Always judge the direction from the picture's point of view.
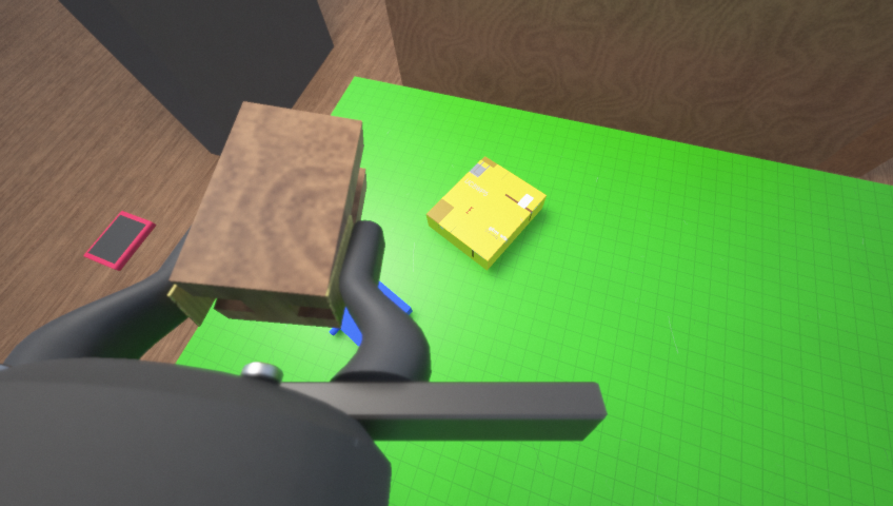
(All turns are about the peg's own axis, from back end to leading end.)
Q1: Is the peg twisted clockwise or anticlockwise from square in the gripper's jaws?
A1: Clockwise
